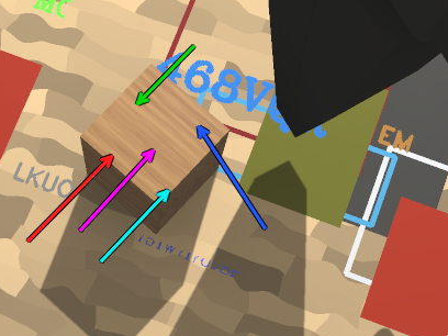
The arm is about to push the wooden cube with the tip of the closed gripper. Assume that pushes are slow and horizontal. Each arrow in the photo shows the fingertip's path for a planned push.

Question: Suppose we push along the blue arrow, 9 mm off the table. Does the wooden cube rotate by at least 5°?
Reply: Yes

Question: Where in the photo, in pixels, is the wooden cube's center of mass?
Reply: (153, 153)

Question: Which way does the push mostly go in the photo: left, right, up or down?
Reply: up
